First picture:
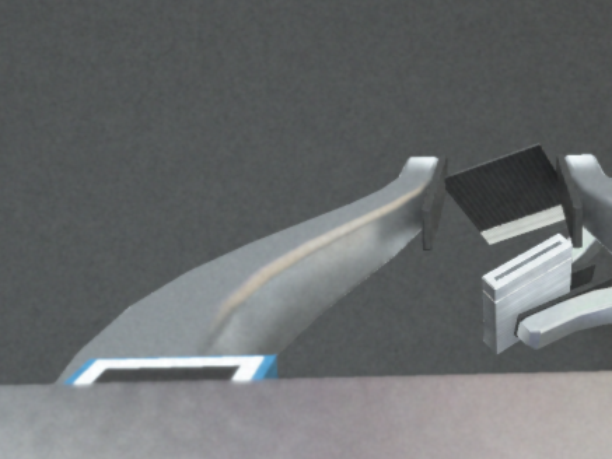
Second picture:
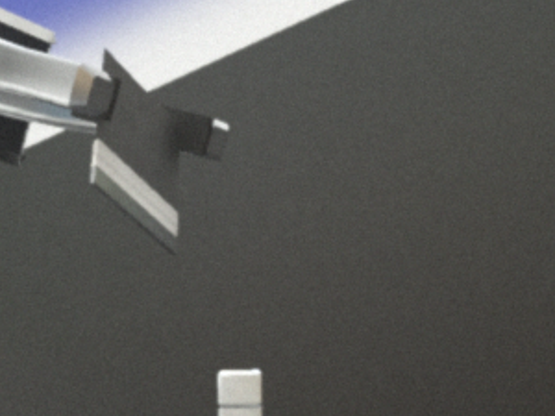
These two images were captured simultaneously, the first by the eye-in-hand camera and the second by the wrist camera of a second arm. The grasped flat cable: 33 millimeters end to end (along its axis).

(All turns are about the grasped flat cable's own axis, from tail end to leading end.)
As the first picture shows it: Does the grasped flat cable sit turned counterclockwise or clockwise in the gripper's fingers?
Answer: Counterclockwise
